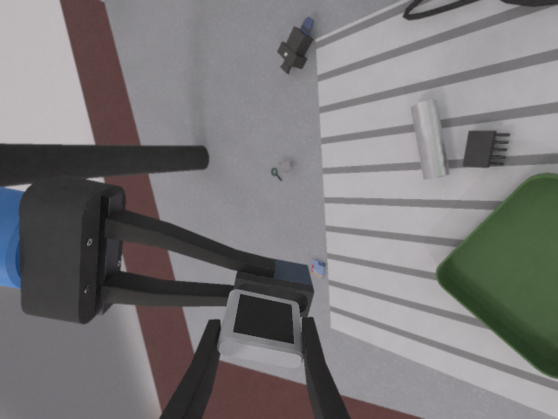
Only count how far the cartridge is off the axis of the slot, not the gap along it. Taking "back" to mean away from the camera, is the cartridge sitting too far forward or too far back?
too far forward
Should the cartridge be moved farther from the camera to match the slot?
Yes
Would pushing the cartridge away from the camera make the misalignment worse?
No
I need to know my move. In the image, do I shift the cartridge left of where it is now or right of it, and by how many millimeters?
Right of it, 5.2 mm
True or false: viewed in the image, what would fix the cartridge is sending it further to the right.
True
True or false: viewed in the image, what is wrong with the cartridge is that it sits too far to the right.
False
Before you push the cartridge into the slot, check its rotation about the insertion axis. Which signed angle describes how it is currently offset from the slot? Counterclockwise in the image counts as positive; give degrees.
-3°
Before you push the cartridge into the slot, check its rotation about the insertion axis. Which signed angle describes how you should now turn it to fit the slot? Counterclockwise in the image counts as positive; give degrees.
+3°
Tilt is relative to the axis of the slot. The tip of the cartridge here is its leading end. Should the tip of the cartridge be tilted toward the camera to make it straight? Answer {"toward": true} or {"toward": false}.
{"toward": false}
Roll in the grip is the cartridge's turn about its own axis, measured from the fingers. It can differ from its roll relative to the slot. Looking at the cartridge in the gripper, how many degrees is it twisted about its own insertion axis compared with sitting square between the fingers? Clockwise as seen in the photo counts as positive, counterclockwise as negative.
16°
